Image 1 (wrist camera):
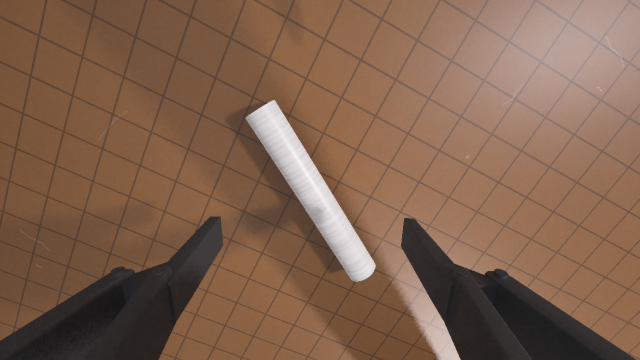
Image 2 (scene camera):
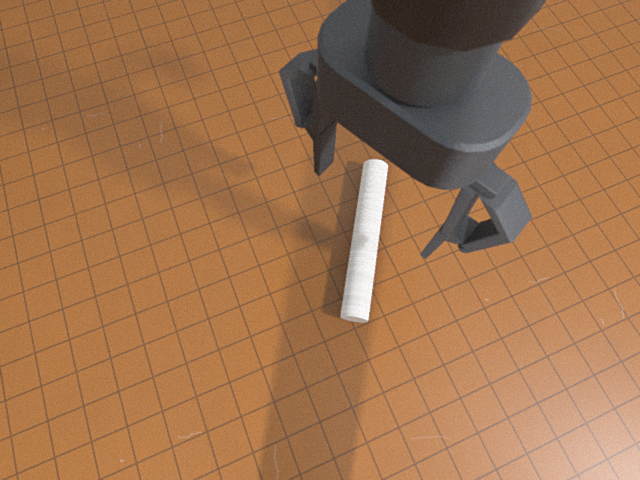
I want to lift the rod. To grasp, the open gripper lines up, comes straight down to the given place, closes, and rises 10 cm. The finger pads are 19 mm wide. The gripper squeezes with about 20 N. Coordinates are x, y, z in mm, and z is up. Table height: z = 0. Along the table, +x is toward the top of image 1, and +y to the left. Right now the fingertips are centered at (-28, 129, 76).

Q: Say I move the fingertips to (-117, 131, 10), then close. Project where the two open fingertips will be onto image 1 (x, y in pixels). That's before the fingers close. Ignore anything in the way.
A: (253, 286) and (369, 286)

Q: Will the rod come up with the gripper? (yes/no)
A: no

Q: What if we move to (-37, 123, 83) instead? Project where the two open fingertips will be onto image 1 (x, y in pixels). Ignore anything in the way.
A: (229, 252) and (414, 253)

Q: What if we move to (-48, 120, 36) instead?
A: (254, 229) and (396, 231)

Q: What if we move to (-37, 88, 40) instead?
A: (297, 218) and (442, 219)

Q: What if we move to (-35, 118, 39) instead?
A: (254, 214) and (401, 216)

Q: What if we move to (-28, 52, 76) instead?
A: (355, 230) and (532, 231)

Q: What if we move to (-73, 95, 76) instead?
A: (284, 295) and (450, 296)

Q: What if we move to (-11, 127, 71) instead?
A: (225, 199) and (406, 201)

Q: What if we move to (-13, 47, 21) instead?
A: (352, 177) and (490, 179)
